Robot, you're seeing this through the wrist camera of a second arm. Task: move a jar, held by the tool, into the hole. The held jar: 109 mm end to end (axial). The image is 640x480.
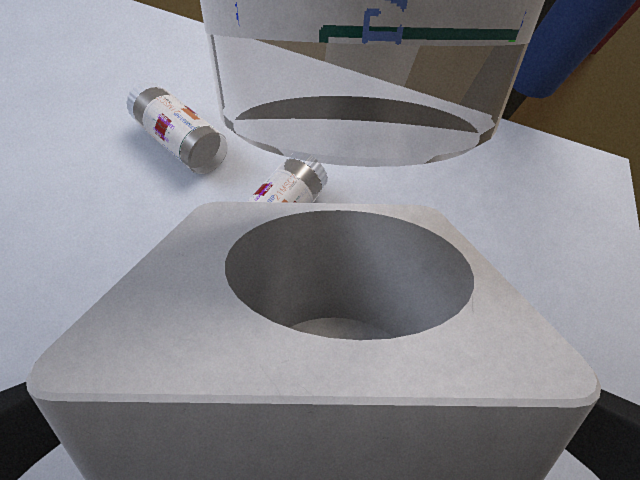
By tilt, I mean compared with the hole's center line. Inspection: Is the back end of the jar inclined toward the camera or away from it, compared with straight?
The back end is inclined 10° toward the camera.
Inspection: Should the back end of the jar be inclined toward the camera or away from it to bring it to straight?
The back end should be inclined 10° away from the camera.
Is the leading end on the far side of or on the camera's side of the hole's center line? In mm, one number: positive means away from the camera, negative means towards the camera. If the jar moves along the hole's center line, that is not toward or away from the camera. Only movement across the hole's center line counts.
2.9
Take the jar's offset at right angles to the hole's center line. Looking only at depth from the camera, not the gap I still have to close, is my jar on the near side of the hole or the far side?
It's on the far side.
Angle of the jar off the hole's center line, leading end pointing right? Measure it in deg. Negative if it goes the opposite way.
-1
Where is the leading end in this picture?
(353, 120)
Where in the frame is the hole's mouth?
(346, 252)
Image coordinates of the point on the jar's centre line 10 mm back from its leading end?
(358, 64)
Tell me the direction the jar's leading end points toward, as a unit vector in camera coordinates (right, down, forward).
[-0.02, 0.80, 0.60]
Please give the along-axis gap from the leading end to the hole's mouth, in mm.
29.6
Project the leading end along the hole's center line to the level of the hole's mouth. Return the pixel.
(345, 246)
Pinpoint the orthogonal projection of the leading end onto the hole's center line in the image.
(354, 121)
